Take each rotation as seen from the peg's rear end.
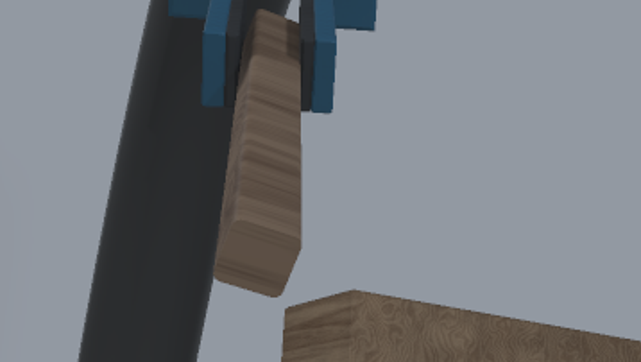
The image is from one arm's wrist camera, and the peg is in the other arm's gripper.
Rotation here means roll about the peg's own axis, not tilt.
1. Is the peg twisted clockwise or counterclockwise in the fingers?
Counterclockwise

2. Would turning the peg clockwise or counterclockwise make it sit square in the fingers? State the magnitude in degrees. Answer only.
Clockwise, 17 deg
